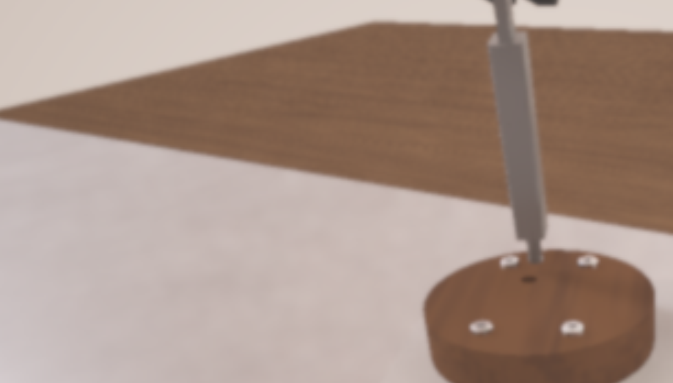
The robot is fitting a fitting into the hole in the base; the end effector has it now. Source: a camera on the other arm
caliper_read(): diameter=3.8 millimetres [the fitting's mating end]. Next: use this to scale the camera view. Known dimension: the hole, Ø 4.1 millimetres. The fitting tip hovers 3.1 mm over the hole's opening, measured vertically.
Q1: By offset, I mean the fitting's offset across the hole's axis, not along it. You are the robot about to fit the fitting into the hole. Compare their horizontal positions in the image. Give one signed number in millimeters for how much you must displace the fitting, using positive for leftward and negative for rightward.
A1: +2 mm

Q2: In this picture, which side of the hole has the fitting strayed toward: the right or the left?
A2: It has strayed toward the right.

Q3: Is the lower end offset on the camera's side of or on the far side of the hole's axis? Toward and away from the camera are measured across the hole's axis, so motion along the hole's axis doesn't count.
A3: Far side

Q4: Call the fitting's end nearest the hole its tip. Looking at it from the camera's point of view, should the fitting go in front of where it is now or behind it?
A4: front

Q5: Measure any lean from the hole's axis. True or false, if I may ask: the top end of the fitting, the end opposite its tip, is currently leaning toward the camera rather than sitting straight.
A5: True

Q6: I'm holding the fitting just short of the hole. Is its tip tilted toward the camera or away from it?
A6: Away from the camera.

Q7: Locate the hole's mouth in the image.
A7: (528, 279)

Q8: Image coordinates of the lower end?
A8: (535, 260)

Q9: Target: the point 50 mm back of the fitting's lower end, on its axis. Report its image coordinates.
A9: (509, 58)

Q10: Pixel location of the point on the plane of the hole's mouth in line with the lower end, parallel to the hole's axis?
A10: (536, 271)
